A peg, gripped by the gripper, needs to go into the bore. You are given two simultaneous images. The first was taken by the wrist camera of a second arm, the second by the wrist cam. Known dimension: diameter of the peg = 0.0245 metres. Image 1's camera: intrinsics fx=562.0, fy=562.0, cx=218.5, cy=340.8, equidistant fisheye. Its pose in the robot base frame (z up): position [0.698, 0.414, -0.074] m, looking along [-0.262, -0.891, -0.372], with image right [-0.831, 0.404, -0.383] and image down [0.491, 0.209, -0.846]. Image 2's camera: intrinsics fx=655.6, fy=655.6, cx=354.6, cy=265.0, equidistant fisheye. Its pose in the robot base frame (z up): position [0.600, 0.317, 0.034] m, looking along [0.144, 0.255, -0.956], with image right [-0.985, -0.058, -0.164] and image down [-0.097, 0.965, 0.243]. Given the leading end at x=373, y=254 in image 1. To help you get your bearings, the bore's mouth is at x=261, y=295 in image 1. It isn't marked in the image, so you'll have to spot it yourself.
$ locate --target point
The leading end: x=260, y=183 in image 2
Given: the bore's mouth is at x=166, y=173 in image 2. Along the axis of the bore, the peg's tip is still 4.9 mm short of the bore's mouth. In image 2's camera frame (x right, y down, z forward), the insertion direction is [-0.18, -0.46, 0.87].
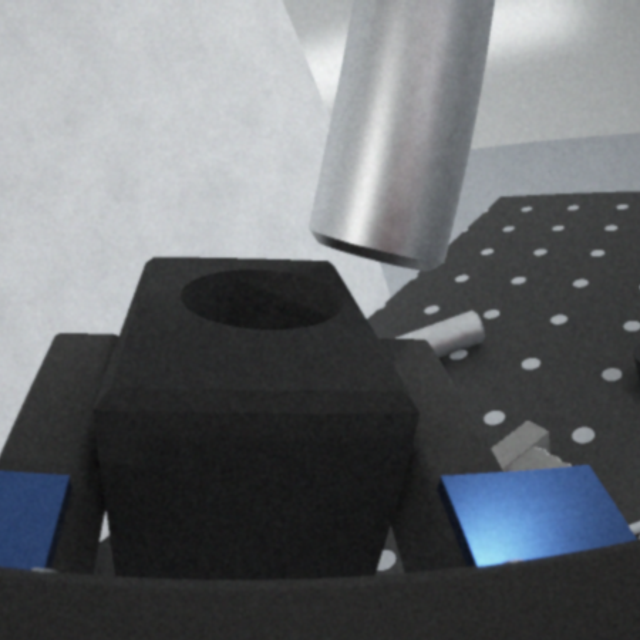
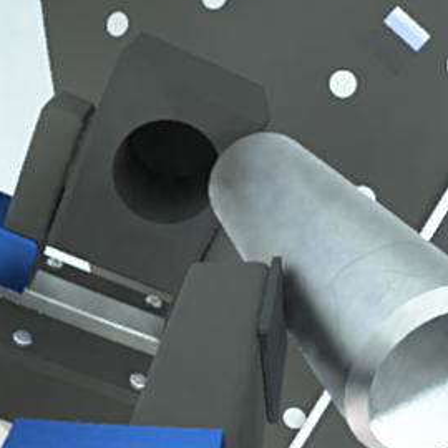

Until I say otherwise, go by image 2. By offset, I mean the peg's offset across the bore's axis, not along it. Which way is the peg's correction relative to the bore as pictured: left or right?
Left
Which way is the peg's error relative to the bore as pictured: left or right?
Right
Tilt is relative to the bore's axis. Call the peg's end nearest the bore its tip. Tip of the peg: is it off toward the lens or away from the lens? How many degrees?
Away from the lens, 4.5°
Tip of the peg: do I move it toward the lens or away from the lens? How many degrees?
Toward the lens, 4.5°
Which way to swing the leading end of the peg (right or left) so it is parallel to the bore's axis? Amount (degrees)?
Right, 12.0°
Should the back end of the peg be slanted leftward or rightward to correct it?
It should be slanted leftward.
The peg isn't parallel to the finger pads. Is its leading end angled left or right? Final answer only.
Left
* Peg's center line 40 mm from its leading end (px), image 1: x=419, y=35
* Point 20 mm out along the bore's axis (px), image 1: x=267, y=170
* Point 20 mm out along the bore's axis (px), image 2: x=158, y=206
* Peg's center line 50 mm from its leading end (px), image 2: x=342, y=272
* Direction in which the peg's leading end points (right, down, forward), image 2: [-0.39, -0.39, 0.84]
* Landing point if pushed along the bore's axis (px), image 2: x=259, y=176
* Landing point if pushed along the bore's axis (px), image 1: x=370, y=281
